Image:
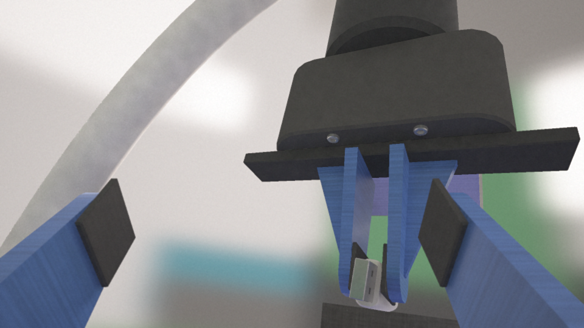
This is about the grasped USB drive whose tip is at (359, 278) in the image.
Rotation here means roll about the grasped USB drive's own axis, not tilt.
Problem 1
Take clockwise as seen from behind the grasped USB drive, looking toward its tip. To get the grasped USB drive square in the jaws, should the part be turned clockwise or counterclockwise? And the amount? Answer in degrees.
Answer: 6° clockwise
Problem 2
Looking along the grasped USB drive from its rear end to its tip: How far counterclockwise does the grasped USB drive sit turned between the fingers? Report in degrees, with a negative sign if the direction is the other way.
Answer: 6
